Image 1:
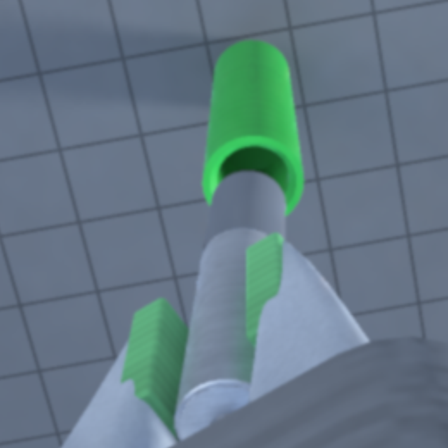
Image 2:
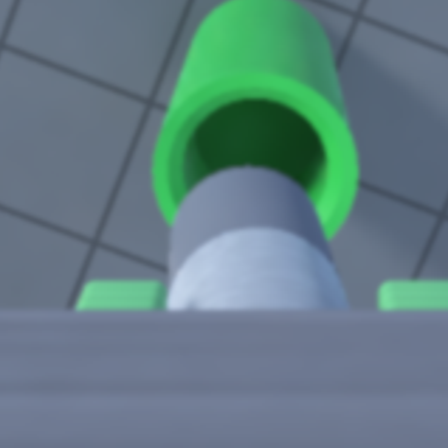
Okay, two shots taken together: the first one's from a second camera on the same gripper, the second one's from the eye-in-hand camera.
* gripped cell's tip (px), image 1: x=248, y=203
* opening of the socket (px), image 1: x=253, y=182
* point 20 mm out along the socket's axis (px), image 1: x=254, y=239
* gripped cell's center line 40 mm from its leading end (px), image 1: x=234, y=366
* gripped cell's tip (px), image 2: x=246, y=239
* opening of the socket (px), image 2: x=255, y=172
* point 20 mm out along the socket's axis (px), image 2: x=251, y=236
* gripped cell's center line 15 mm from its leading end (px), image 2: x=254, y=299
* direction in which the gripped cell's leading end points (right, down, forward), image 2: [-0.06, -0.17, 0.98]
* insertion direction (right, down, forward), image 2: [0.00, -0.17, 0.98]
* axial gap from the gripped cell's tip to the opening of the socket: 12.4 mm
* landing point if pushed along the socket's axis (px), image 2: x=249, y=199
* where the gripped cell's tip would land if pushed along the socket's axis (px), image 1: x=248, y=170

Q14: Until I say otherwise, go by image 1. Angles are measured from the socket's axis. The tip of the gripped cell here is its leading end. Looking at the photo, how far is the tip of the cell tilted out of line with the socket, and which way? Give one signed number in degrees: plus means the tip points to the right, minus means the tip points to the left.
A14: 3°

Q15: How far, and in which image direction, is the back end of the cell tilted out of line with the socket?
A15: 3° to the left

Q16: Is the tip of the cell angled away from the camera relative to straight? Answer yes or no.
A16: no

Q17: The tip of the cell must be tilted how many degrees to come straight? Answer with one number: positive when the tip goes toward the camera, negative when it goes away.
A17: -2°

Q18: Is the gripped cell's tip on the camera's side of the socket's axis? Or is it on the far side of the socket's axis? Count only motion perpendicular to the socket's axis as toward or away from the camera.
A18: camera's side

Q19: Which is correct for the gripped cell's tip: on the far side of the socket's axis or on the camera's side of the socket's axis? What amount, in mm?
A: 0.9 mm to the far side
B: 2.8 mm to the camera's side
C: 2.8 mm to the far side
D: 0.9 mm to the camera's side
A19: B

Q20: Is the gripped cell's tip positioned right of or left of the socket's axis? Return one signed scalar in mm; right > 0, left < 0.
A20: -1.0

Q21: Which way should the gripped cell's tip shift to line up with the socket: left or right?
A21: right

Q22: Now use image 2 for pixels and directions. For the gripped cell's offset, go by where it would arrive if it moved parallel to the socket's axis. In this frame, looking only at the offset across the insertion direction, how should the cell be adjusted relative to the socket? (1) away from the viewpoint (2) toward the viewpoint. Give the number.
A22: 2

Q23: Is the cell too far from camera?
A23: Yes
